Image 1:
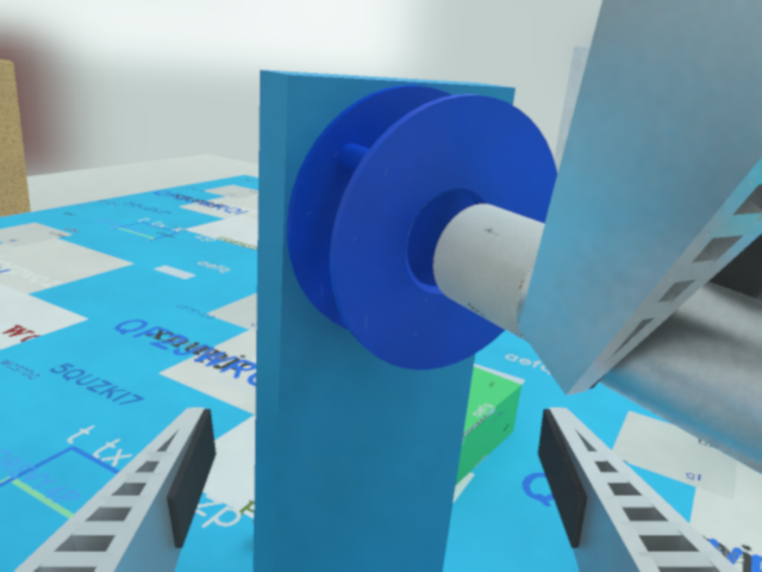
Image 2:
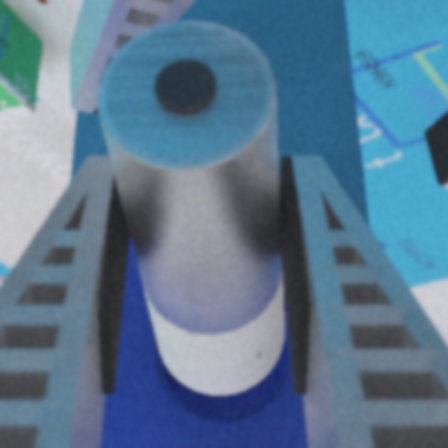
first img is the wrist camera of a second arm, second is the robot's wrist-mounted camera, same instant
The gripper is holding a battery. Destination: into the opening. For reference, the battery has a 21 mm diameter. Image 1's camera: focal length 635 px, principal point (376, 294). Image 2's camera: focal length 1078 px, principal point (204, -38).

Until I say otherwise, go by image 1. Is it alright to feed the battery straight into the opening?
Yes. It's lined up and straight, so guide it straight in.
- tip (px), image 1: (473, 253)
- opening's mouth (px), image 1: (450, 242)
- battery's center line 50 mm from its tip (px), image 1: (693, 353)
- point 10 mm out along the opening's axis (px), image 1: (480, 256)
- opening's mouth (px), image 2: (223, 350)
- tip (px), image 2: (220, 331)
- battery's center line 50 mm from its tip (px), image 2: (198, 177)
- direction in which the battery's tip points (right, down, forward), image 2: [0.07, 0.66, 0.75]
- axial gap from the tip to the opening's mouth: 7.6 mm
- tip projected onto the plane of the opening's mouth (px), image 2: (223, 349)
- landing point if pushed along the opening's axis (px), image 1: (450, 243)
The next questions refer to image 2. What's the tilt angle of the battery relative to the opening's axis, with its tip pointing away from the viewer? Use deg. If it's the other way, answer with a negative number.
0
